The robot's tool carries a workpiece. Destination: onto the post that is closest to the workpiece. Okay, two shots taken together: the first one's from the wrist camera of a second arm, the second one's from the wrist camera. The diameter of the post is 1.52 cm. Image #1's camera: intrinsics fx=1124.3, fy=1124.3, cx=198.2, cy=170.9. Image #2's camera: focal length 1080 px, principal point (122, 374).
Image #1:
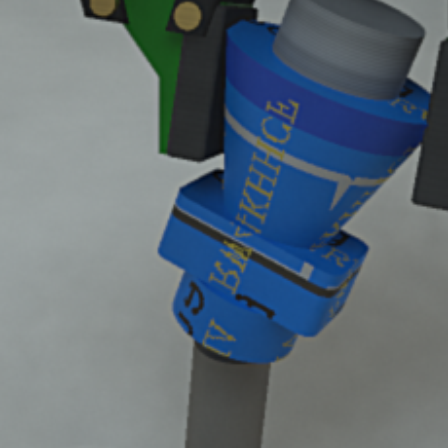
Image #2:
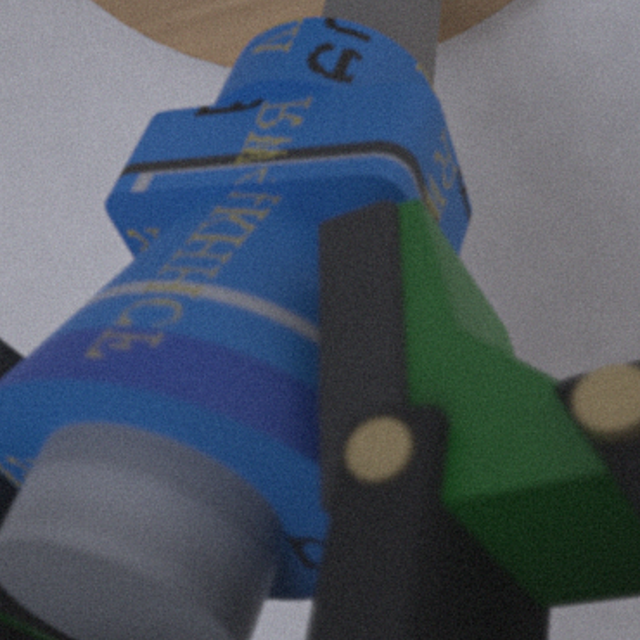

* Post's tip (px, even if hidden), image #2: (364, 108)
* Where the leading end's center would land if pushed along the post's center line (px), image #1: (229, 356)
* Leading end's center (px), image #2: (332, 106)
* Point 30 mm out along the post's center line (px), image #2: (337, 266)
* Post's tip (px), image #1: (233, 341)
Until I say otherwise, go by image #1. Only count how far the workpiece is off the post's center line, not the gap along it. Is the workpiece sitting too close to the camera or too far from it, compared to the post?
Too close
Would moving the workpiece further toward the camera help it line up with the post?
No
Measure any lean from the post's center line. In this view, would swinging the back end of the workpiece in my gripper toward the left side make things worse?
No
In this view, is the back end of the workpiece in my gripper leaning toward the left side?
No
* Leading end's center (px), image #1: (232, 324)
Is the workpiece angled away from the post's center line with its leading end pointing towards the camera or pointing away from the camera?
Towards
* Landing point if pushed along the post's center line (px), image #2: (339, 74)
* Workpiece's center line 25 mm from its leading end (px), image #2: (260, 270)
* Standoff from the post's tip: 7.1 mm
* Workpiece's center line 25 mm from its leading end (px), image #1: (279, 209)
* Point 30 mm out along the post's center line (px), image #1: (247, 201)
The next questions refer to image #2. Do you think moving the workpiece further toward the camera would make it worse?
Yes
